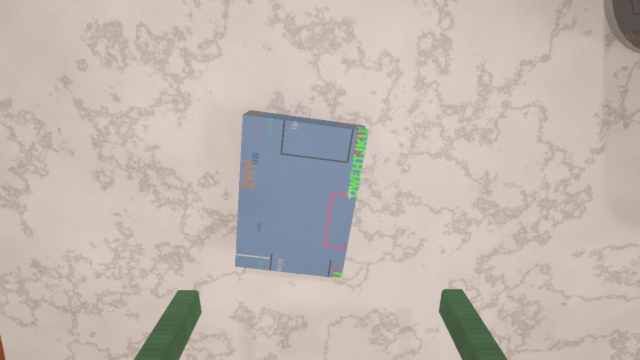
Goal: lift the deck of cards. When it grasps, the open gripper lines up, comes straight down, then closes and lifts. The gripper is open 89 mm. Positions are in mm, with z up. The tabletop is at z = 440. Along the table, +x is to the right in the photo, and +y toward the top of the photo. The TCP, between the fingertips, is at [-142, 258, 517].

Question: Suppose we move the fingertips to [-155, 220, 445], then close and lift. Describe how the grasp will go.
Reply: It slips out as the fingers close.

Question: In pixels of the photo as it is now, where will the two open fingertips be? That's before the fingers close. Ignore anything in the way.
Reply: [229, 272] and [371, 271]

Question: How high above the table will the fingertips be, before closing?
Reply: 5 mm

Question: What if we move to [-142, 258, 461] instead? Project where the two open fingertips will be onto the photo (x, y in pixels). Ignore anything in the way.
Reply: [237, 228] and [402, 228]

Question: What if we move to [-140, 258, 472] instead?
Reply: [236, 239] and [412, 239]

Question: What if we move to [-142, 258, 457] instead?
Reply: [239, 225] and [400, 224]

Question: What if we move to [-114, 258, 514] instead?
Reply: [276, 295] and [509, 294]

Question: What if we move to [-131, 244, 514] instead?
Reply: [236, 325] and [460, 324]

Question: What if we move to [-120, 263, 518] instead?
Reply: [260, 293] and [503, 292]

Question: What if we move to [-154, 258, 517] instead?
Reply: [169, 301] and [408, 300]
